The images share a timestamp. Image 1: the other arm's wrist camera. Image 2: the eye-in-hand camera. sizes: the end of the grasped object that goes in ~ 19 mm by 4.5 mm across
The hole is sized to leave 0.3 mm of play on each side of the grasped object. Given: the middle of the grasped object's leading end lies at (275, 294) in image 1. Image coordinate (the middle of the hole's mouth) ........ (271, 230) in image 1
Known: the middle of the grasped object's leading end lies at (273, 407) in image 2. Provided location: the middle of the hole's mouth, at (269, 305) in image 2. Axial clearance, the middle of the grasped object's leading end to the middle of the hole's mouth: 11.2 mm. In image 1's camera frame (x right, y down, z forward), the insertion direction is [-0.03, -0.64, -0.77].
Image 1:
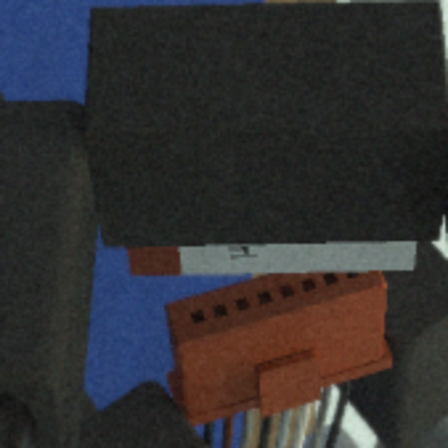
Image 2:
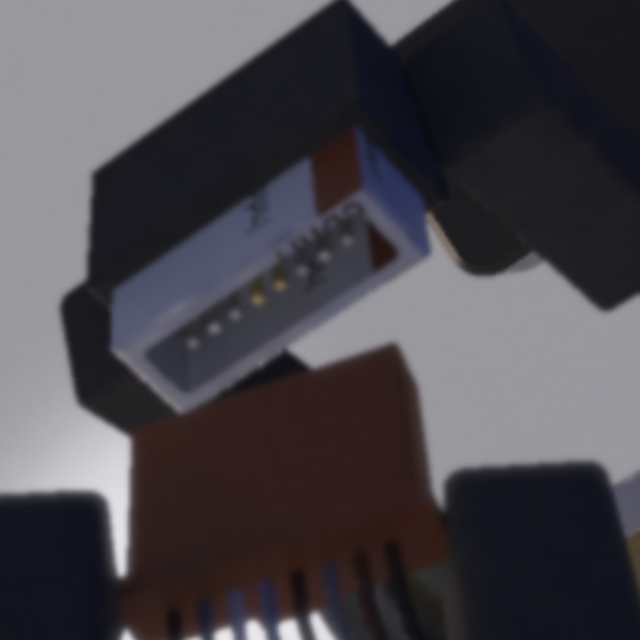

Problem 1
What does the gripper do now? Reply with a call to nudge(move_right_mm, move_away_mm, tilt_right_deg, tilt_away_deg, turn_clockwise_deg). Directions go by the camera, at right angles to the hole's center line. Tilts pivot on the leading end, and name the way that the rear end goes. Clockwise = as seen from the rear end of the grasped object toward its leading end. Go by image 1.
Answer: nudge(-0.3, 0.0, -1, 0, -16)
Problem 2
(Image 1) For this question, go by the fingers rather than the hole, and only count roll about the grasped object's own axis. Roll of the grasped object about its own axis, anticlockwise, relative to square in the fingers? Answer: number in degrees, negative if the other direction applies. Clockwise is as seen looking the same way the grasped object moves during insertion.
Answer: 20
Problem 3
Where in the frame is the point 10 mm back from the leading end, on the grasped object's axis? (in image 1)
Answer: (278, 345)
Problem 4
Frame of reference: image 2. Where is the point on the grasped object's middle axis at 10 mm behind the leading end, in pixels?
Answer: (278, 510)
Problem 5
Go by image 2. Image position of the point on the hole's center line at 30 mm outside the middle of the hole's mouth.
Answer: (289, 609)
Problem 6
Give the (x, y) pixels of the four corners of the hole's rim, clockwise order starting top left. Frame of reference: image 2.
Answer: (139, 354), (359, 207), (403, 255), (185, 397)
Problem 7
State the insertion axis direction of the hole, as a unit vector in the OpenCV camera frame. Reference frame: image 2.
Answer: [-0.01, -0.56, 0.83]
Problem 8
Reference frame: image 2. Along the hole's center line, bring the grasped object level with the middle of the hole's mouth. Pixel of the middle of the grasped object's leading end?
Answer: (266, 307)
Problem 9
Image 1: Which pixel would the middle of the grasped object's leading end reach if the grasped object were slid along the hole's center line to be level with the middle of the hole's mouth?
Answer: (274, 230)
